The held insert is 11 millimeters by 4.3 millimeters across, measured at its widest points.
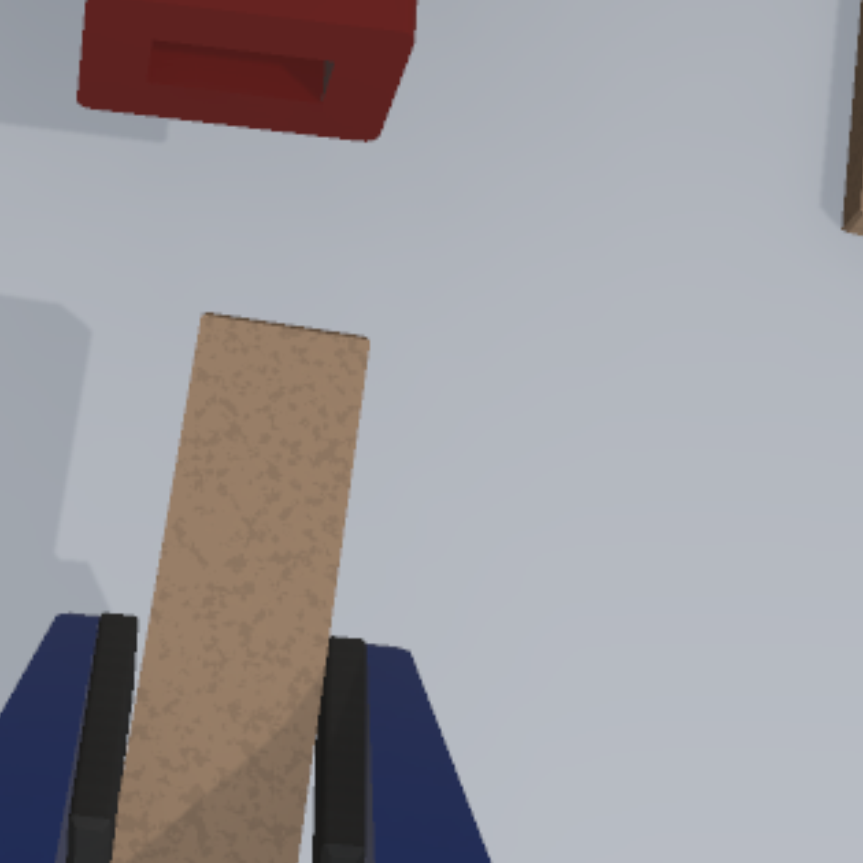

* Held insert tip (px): (284, 334)
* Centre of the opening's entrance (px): (238, 72)
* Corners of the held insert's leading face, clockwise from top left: (208, 312), (364, 335), (359, 355), (206, 332)
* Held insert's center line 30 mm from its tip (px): (214, 789)
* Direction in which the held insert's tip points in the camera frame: [0.17, -0.92, 0.35]
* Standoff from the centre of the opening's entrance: 19.7 mm
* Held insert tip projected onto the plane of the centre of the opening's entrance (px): (305, 72)

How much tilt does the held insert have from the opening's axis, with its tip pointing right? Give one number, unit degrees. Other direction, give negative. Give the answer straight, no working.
3.9

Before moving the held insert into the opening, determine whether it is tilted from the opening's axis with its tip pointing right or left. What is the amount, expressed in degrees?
Right, 3.9°

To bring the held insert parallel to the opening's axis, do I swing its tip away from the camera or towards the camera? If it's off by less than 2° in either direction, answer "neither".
neither

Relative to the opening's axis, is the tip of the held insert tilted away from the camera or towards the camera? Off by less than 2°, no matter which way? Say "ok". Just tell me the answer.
ok

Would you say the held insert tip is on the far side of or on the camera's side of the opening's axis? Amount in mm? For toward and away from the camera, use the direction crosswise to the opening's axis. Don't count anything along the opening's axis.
Camera's side, 0.6 mm

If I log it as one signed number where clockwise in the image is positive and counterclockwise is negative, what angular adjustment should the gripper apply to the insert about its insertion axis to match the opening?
4.3°

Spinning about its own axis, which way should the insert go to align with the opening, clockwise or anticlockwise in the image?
It should go clockwise.
